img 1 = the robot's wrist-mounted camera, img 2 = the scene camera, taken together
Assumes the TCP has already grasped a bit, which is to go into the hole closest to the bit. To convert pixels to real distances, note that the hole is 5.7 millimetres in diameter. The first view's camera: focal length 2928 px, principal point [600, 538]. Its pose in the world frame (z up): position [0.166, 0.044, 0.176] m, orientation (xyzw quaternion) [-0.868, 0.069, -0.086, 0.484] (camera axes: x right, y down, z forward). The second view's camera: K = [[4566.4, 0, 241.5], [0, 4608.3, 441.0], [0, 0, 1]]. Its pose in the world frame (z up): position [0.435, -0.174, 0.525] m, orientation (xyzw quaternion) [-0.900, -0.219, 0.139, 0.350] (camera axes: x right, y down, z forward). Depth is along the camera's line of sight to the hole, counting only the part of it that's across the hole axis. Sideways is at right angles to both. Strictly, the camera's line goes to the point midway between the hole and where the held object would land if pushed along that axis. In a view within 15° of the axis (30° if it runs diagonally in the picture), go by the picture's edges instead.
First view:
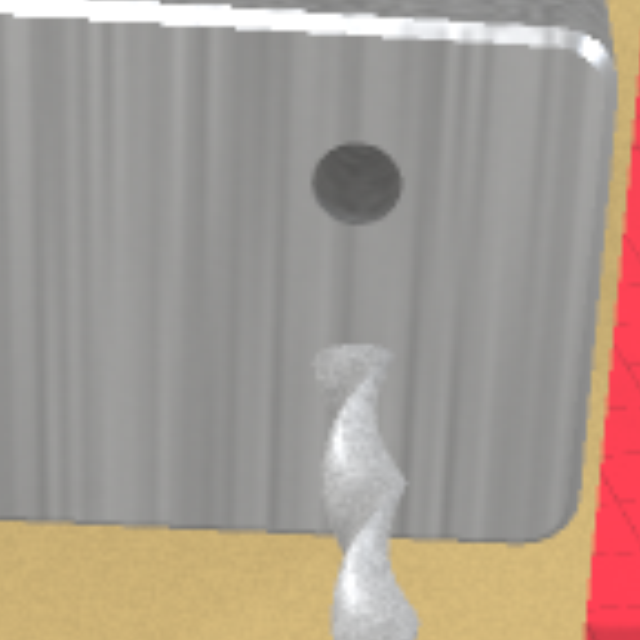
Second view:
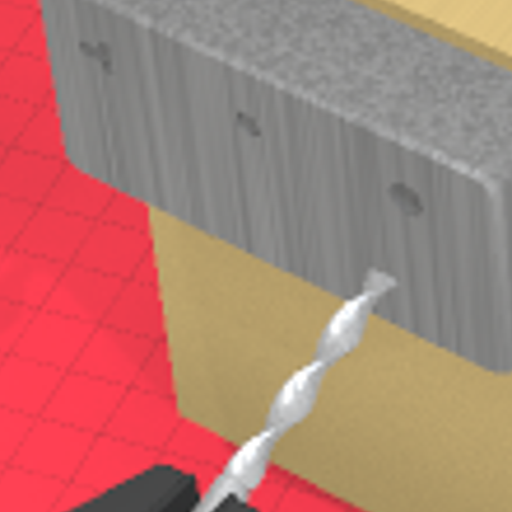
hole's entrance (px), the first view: [356, 184]
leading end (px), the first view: [353, 358]
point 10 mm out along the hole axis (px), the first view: [353, 252]
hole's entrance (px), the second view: [405, 200]
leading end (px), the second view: [382, 277]
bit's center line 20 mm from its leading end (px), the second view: [306, 385]
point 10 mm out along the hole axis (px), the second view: [361, 242]
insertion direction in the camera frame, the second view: [0.62, -0.60, 0.50]
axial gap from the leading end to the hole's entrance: 6.7 mm
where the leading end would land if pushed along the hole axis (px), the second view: [412, 249]
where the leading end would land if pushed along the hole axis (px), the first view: [355, 310]

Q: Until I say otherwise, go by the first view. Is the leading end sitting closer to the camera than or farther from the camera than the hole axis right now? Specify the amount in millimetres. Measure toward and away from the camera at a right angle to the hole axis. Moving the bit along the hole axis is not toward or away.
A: 9.1 mm farther

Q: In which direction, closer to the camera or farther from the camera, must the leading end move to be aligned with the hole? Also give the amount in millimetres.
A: 9.1 mm closer

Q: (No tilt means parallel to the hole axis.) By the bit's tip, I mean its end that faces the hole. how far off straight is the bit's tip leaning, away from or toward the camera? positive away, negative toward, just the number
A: -9°

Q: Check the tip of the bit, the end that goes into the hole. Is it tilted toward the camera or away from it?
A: Toward the camera

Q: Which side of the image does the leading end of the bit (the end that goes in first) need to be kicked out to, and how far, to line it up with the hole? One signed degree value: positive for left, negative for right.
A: -5°

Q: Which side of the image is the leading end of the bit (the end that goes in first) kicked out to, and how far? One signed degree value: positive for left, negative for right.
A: 5°

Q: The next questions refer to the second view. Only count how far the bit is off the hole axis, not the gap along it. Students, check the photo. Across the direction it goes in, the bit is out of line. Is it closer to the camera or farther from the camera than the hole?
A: Farther

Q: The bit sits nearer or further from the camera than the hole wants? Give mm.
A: Further, 7.3 mm.

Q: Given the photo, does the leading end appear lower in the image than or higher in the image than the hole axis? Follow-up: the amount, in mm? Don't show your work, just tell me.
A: 5.4 mm lower

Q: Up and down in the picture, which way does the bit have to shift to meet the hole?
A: Up
